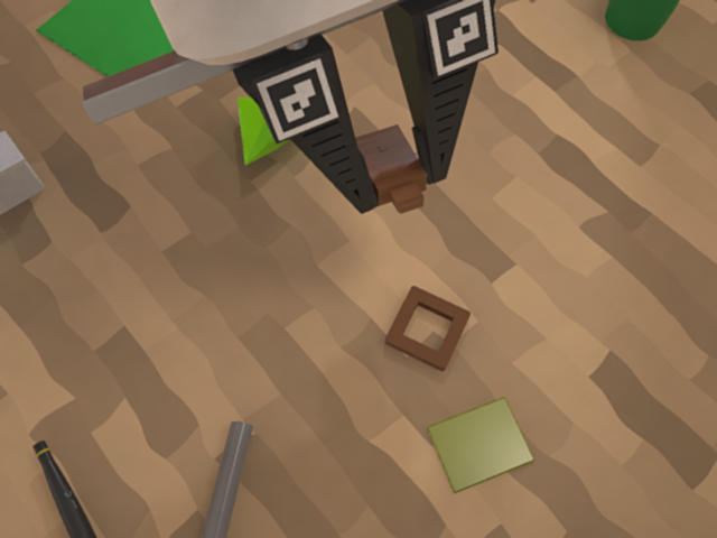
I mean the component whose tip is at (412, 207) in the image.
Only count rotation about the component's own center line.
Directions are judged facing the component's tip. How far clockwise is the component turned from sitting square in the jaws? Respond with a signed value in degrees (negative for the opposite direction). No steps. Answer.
7
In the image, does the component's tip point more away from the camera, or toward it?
Toward
